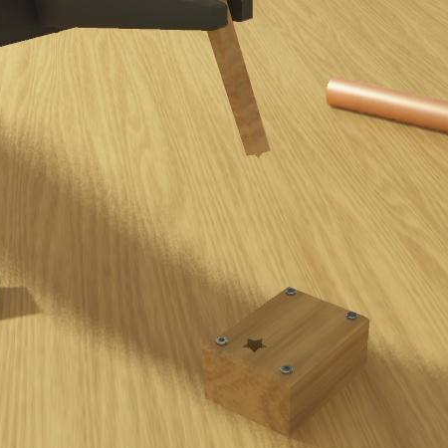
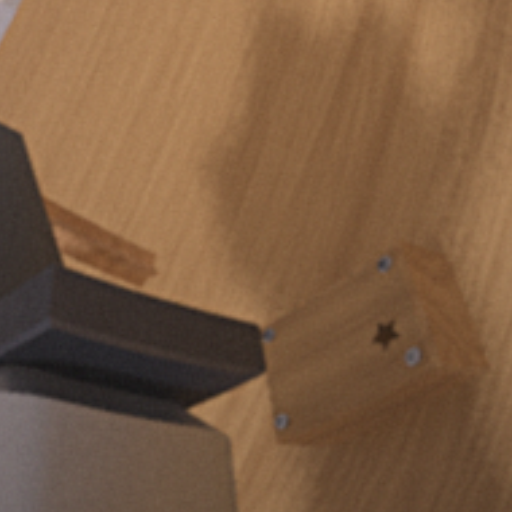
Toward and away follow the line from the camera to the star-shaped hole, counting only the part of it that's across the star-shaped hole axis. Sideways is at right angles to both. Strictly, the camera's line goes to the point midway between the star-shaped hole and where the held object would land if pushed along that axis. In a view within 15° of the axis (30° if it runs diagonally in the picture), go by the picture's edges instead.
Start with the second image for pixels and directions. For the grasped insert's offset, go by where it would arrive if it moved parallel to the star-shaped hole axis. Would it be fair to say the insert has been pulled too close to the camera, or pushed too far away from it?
pushed
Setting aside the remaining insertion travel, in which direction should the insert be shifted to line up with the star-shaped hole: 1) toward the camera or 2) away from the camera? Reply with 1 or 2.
1
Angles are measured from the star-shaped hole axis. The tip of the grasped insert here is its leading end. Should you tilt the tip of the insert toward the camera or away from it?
toward
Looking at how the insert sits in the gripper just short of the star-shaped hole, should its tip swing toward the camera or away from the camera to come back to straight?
Its tip should swing 16° toward the camera.
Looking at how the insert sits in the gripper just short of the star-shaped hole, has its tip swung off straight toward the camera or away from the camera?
Its tip has swung 16° away from the camera.
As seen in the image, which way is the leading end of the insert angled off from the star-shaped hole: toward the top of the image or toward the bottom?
bottom
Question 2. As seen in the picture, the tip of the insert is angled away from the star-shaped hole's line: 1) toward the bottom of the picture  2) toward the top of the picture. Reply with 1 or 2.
1
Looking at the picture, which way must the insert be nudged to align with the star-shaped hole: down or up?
Down
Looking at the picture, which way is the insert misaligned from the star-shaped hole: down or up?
Up
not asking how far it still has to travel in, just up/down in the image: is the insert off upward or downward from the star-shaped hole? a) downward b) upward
b
